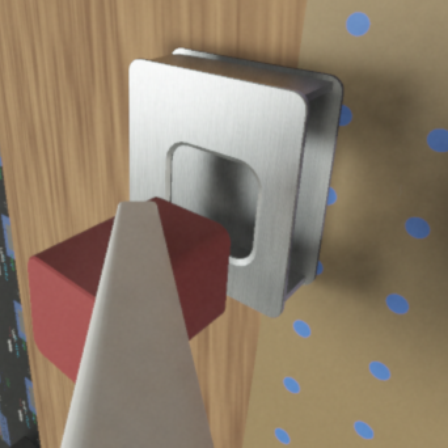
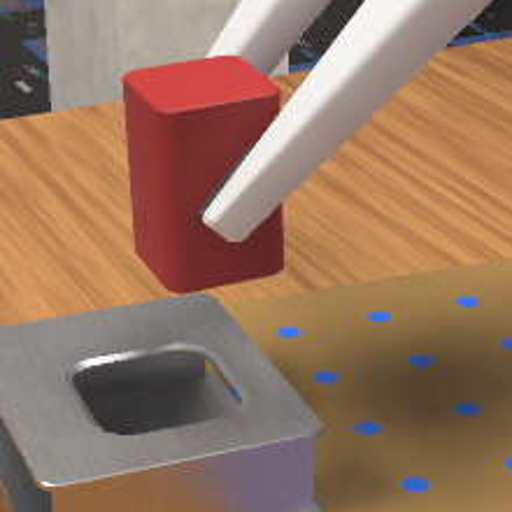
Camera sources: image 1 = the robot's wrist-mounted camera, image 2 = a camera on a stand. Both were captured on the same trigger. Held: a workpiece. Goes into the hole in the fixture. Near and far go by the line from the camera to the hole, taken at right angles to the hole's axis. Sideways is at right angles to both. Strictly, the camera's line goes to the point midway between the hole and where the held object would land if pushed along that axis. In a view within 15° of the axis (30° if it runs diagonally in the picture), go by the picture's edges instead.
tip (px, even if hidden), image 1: [187, 253]
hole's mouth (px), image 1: [208, 202]
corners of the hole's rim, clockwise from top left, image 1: [169, 141], [259, 170], [249, 267], [167, 229]
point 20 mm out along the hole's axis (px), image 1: [176, 222]
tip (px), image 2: [208, 260]
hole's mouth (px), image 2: [156, 387]
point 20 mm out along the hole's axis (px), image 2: [154, 322]
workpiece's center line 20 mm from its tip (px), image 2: [205, 190]
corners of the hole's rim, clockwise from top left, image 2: [64, 367], [200, 342], [252, 408], [107, 437]
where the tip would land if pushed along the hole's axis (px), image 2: [209, 374]
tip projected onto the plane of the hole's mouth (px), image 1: [244, 214]
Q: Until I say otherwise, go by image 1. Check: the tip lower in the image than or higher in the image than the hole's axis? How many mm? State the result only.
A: 10.8 mm lower
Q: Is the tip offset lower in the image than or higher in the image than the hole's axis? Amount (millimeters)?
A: 10.8 mm lower
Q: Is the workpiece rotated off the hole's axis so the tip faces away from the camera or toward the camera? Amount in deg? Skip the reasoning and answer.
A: 1° toward
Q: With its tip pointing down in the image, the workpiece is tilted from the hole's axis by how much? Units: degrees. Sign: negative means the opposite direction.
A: 1
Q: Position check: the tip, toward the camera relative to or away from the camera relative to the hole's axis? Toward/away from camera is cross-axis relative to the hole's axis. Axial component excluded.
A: toward
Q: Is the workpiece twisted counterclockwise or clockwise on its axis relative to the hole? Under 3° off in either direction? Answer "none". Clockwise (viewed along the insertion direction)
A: none
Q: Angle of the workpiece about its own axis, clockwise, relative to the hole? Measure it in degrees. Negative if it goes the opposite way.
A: 0
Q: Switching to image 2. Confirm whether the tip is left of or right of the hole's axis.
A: right
